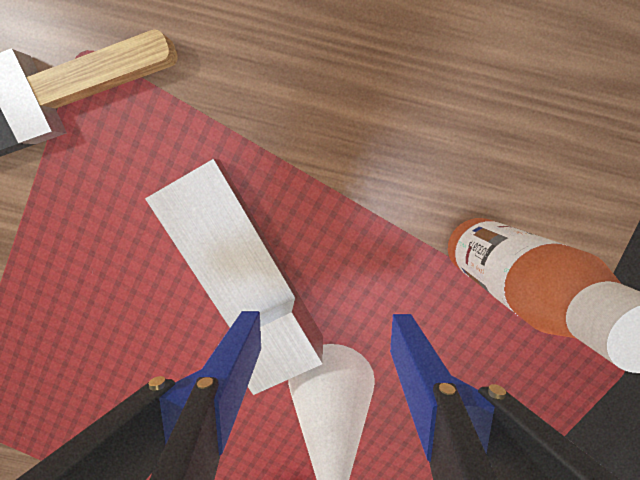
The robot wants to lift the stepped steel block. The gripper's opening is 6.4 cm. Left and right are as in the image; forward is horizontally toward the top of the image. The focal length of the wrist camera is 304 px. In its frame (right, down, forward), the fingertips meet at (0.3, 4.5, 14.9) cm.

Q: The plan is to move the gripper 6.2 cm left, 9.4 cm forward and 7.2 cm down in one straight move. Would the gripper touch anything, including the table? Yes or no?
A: No

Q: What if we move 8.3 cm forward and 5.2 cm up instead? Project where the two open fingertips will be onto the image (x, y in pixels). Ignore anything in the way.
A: (203, 149) and (450, 150)

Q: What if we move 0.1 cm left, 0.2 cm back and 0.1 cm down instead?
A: (260, 332) and (389, 335)

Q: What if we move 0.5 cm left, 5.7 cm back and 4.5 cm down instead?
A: (271, 370) and (365, 373)

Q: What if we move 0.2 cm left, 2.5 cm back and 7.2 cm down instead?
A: (281, 309) and (367, 311)
